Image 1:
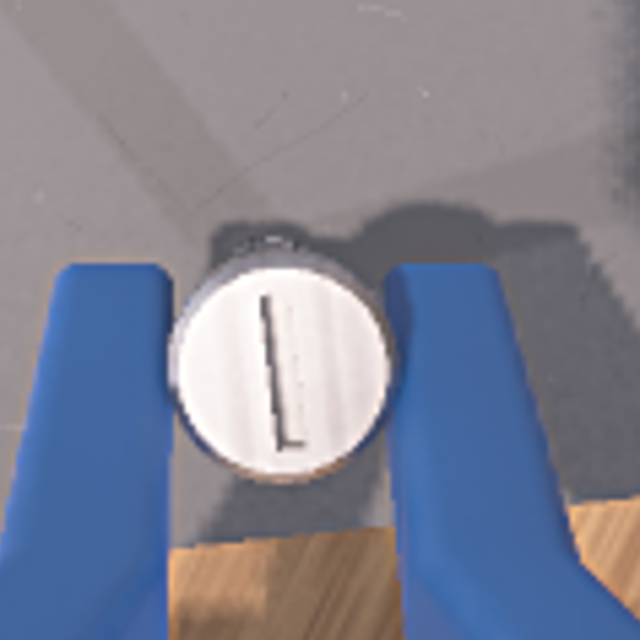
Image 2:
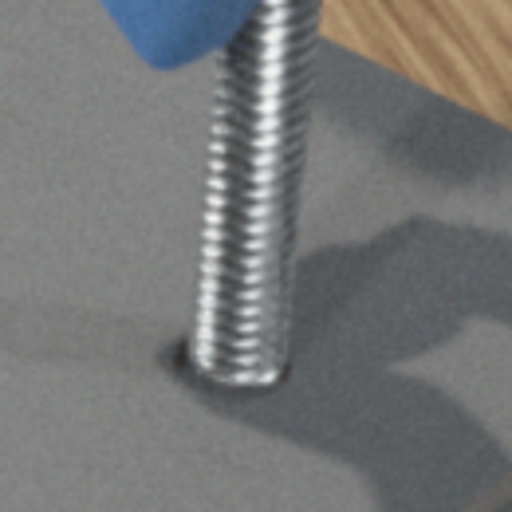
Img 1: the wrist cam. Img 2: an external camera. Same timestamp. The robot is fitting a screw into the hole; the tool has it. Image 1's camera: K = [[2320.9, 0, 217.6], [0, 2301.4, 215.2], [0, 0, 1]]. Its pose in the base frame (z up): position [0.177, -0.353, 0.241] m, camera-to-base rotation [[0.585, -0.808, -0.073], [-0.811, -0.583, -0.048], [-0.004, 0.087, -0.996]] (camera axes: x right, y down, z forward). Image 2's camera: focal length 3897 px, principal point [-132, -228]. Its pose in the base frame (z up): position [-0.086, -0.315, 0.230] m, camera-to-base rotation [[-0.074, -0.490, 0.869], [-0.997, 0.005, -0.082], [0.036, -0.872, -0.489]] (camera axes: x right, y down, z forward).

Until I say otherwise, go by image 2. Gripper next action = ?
It's lined up and straight, so guide it straight in.
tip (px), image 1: [270, 277]
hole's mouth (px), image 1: [266, 277]
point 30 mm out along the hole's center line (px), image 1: [273, 322]
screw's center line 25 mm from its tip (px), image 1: [275, 314]
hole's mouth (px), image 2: [232, 363]
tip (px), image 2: [235, 359]
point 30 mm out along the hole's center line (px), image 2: [264, 50]
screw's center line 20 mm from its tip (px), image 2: [256, 155]
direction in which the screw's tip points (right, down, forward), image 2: [-0.03, 0.87, 0.49]
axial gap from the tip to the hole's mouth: 0.2 mm
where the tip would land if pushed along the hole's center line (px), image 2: [235, 361]
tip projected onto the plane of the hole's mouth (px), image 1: [270, 277]
